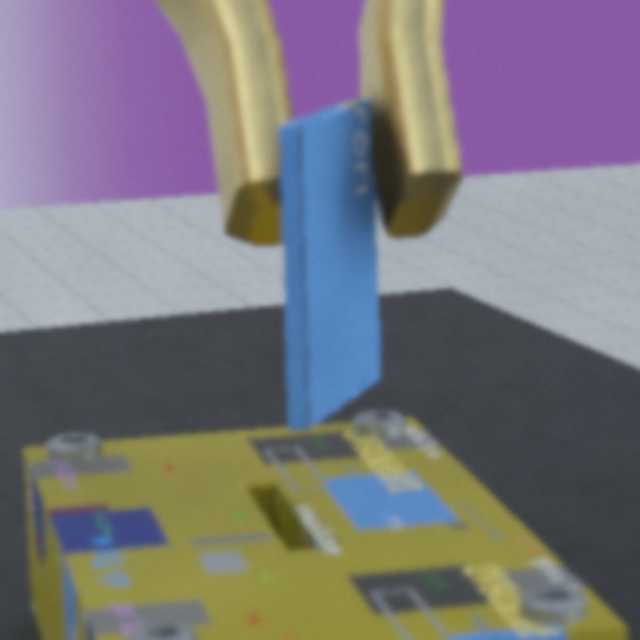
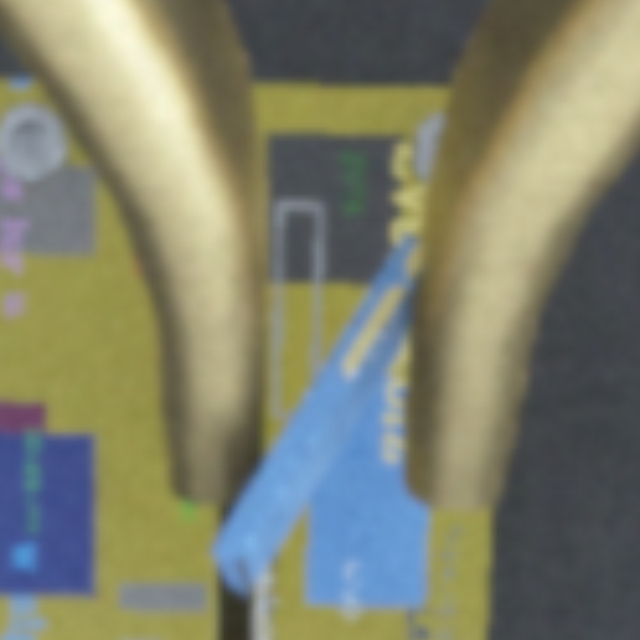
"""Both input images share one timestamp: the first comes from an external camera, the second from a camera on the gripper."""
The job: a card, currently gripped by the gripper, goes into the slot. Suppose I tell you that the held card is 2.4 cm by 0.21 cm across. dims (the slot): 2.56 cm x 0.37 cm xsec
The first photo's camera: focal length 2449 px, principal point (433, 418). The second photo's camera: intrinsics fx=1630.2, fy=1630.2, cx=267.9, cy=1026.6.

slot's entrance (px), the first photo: (283, 514)
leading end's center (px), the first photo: (336, 404)
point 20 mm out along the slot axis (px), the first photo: (277, 333)
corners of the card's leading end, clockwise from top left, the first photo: (288, 430), (362, 378), (380, 379), (307, 431)
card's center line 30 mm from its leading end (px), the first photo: (329, 129)
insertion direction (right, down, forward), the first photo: [0.01, 0.97, 0.25]
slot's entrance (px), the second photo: (238, 517)
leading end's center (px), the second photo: (313, 469)
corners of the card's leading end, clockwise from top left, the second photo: (380, 338), (400, 352), (248, 596), (228, 583)
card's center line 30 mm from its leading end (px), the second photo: (320, 406)
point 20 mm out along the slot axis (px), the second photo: (230, 489)
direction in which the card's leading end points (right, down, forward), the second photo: [0.01, -0.19, 0.98]
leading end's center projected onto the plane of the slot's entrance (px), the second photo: (311, 486)
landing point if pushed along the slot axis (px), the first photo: (338, 502)
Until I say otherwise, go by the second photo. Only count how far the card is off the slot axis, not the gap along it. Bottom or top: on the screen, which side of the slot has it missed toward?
top
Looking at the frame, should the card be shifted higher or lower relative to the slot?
Lower
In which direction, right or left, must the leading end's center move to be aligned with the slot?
left
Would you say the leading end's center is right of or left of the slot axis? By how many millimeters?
right, 6.8 mm
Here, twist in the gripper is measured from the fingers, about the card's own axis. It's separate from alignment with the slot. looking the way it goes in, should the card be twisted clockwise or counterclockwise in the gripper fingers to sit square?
counterclockwise
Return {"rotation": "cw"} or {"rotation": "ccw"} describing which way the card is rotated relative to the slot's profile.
{"rotation": "cw"}
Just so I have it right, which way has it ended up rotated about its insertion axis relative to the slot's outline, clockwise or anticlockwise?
Clockwise
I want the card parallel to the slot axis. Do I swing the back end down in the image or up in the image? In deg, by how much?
0°
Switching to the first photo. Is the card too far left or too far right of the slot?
right
